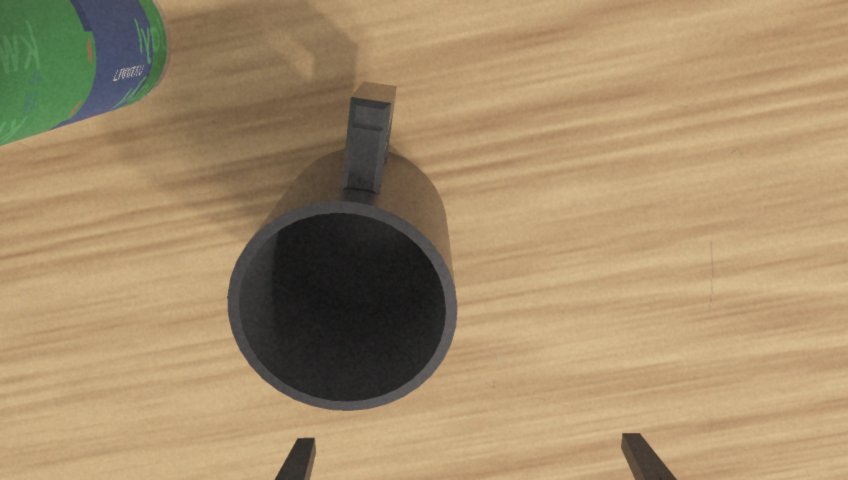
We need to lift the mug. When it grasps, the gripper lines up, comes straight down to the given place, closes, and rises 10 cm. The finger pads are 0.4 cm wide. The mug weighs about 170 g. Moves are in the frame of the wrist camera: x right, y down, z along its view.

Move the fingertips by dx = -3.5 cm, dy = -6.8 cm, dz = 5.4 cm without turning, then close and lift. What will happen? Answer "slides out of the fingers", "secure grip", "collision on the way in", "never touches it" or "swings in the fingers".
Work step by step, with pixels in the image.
Open fingertips: (234, 184) and (463, 180)
Their height above the table: 5.6 cm
Way in: clear.
The fingers overlap it by 2.5 cm from their tips.
Width at the pads: 2.3 cm
Once gripped, the pads press on it head-on.
Weight: about 170 g
Center of mass: (358, 242), 2.8 cm horizontally from the middle of where it's gripped
The pads can hold that.
Answer: secure grip

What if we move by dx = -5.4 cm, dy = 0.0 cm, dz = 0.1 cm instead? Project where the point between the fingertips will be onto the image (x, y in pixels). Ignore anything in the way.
(246, 442)

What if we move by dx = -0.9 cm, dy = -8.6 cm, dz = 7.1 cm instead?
(429, 135)

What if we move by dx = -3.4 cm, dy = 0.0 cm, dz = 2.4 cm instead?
(341, 416)

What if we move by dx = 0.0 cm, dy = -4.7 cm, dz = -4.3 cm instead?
(484, 251)
